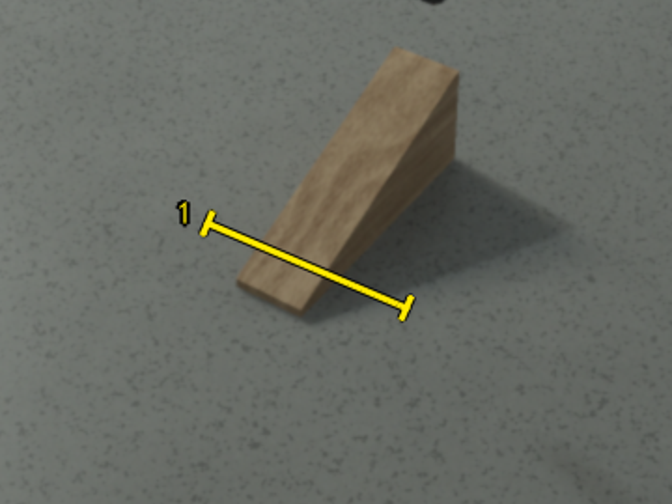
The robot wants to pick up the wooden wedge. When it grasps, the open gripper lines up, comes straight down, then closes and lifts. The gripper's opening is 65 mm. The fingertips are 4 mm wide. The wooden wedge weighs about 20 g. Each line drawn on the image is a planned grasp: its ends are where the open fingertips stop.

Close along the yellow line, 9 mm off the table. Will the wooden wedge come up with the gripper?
No
